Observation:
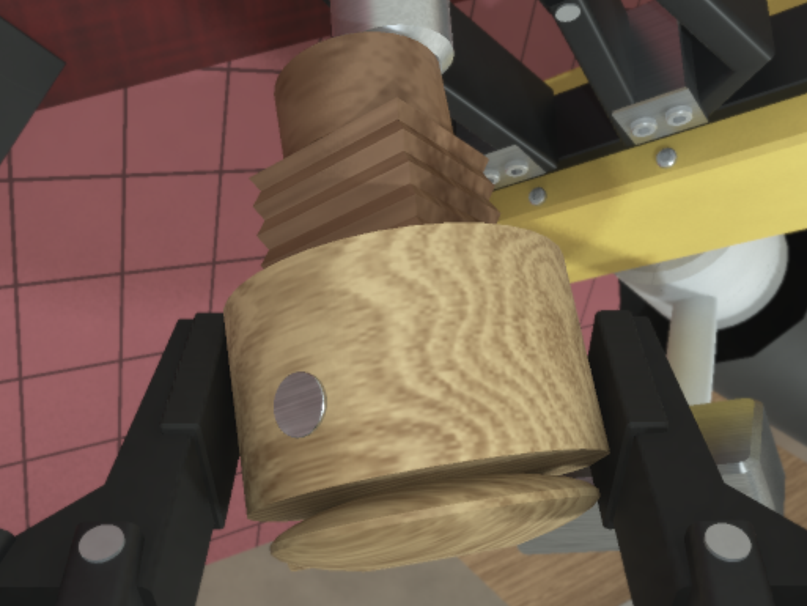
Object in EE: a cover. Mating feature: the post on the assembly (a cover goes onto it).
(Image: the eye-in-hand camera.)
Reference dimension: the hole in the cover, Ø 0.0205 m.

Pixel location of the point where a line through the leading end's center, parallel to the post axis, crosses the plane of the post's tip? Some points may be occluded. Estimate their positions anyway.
[357, 75]
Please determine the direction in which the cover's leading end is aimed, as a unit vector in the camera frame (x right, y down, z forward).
[-0.17, -0.96, 0.24]
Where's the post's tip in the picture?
[394, 71]
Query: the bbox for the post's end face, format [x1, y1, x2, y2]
[347, 44, 441, 95]
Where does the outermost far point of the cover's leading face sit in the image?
[363, 128]
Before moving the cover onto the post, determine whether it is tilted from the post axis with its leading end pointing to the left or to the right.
Left
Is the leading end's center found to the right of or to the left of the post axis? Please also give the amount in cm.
0.60 cm left
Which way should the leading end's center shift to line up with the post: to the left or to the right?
Right
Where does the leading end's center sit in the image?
[357, 85]
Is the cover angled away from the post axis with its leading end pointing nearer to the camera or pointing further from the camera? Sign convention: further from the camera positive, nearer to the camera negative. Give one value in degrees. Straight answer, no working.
3.9
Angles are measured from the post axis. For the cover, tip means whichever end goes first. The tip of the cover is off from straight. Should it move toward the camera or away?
toward
